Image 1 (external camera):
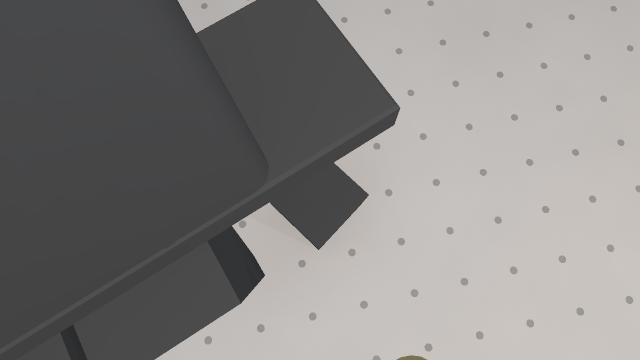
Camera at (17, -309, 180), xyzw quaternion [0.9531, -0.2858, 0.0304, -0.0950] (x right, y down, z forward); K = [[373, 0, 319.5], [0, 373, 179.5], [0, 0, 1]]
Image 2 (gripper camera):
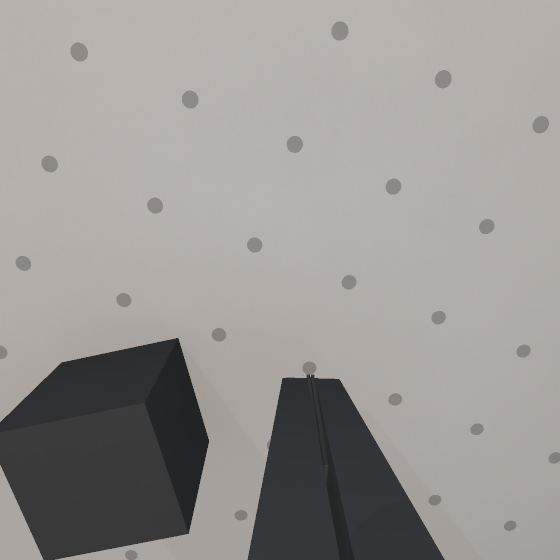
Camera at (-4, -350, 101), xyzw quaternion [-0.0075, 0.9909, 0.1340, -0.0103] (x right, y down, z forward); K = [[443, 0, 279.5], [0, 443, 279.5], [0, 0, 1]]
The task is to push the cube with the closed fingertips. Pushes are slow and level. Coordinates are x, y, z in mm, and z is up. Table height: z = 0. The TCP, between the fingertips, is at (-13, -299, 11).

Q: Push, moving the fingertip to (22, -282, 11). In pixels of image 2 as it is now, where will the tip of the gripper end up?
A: (159, 454)

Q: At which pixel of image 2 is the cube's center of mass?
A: (118, 438)

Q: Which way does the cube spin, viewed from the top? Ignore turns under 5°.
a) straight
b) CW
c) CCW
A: b

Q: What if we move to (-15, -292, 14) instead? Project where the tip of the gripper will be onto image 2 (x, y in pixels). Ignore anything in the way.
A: (317, 426)

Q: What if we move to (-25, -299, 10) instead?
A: (360, 391)
